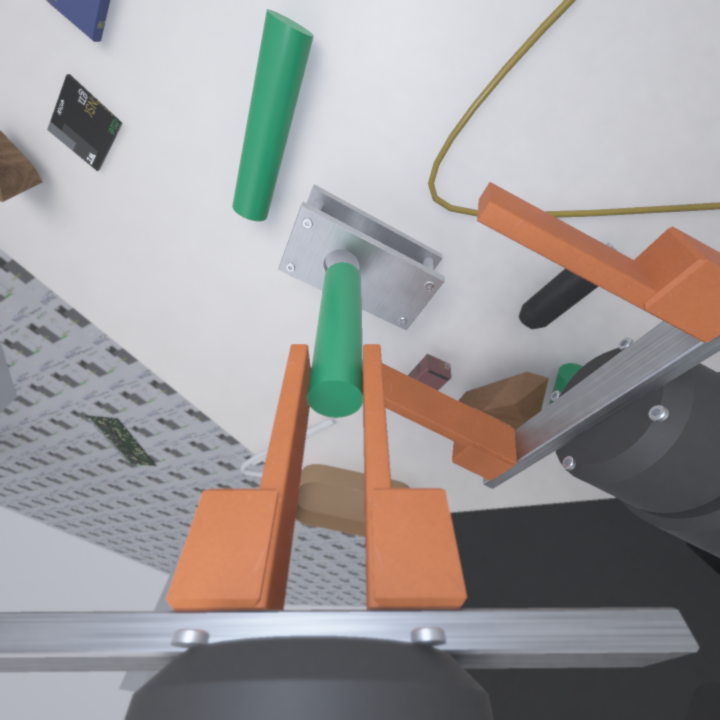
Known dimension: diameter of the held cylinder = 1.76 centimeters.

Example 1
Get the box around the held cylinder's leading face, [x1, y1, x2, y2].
[324, 262, 361, 295]

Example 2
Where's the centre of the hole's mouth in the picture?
[341, 266]

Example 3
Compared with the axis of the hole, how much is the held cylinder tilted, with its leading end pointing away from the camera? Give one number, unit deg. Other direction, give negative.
+4.1

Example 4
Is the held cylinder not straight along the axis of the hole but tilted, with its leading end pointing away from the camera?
Yes

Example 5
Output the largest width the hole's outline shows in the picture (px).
37 px

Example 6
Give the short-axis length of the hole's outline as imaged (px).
32 px

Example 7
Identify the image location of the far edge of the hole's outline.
[337, 281]

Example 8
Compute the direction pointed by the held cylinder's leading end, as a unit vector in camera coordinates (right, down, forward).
[0.00, -0.67, 0.74]

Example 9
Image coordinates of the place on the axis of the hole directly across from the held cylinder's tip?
[338, 277]

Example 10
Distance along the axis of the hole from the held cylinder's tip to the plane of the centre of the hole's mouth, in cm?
0.99 cm

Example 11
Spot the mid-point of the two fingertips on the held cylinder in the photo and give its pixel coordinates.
[336, 365]

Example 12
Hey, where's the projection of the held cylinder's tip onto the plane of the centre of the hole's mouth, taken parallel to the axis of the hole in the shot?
[345, 268]

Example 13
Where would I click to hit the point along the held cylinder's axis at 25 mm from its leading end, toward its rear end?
[341, 309]

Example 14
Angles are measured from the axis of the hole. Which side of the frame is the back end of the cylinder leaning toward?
Right

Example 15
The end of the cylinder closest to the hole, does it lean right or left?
It leans left.

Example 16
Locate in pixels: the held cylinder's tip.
[342, 279]
